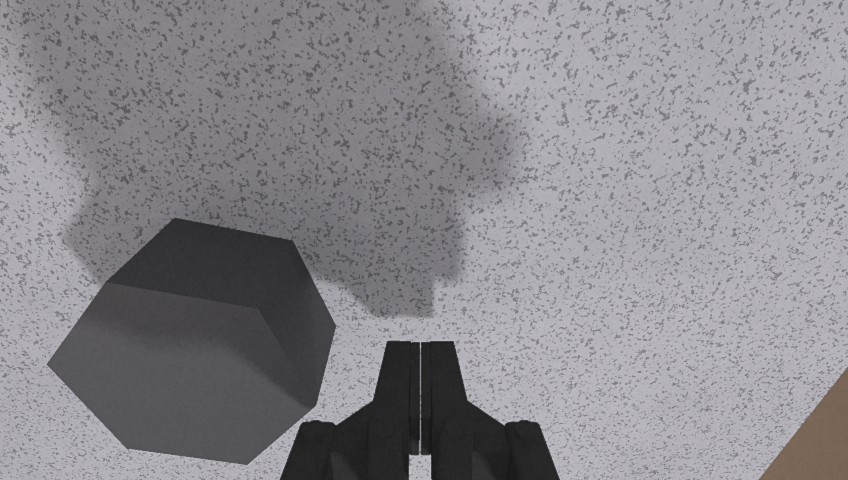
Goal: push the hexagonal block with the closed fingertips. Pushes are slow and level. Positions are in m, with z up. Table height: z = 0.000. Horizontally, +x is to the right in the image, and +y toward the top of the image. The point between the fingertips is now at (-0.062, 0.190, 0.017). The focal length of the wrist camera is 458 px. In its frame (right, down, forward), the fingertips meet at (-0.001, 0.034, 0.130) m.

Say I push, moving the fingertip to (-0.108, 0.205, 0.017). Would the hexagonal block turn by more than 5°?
Yes.
